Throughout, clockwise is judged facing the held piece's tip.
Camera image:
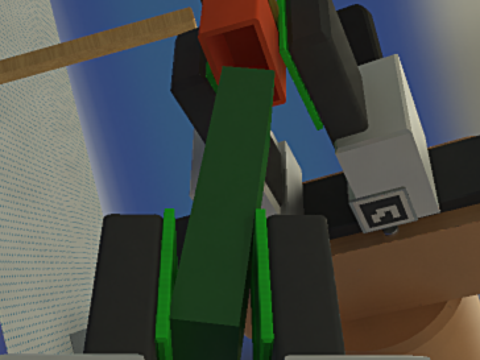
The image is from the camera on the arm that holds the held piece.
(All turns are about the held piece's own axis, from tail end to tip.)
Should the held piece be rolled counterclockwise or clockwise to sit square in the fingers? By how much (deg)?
0 degrees
